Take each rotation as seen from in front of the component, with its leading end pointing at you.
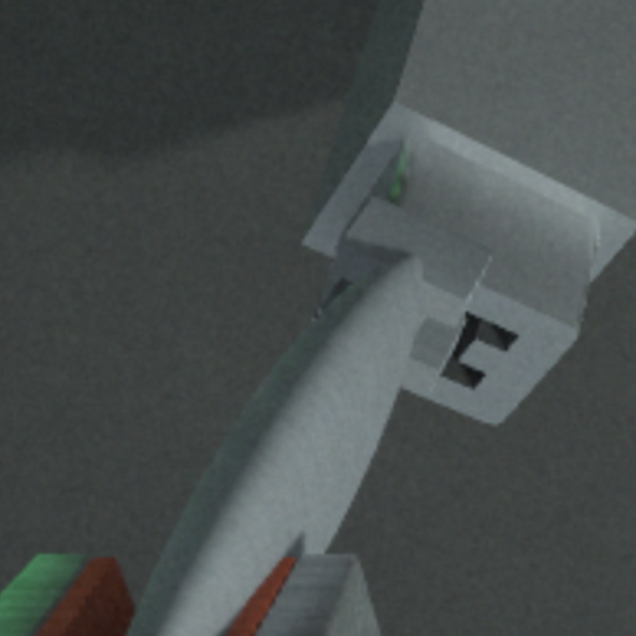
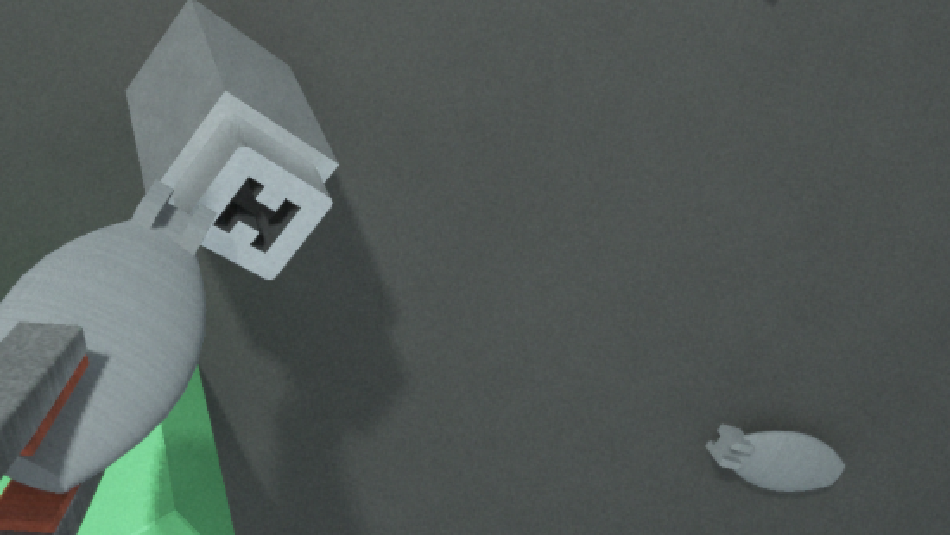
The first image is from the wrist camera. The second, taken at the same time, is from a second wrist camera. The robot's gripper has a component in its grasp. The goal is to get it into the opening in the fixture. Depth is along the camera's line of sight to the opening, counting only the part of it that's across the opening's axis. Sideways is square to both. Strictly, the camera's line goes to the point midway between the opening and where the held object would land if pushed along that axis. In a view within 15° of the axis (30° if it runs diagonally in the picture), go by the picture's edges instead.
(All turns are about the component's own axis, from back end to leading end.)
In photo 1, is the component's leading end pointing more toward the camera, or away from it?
away
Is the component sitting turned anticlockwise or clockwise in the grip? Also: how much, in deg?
29° anticlockwise
